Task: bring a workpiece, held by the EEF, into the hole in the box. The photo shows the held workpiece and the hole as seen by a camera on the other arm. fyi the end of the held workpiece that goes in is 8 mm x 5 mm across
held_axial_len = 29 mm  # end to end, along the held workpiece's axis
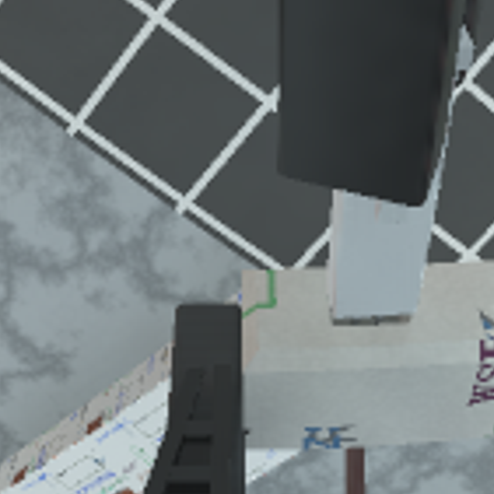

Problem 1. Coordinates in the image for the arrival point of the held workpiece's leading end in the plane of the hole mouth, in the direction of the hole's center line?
(364, 350)

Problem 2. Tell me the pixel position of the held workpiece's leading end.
(371, 297)

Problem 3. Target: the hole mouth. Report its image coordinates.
(369, 306)

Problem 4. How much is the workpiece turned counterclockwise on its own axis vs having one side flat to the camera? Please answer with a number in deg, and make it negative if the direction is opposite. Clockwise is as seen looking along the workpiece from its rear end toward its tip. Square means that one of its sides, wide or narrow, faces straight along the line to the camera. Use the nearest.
14

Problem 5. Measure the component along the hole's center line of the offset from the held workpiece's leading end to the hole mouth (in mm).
8 mm

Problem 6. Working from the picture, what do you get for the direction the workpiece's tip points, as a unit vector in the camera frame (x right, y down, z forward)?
[0.01, 0.82, 0.58]

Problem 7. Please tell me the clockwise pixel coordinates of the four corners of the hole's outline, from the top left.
(327, 289), (404, 286), (412, 323), (331, 326)

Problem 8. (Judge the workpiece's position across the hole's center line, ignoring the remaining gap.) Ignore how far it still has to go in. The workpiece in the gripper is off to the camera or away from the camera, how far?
To the camera, 6 mm.

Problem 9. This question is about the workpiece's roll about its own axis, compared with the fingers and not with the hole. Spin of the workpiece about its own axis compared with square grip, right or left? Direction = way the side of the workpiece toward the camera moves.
Right

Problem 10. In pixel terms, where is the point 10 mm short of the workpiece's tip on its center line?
(380, 220)

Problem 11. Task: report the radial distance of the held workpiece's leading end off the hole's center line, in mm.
6 mm
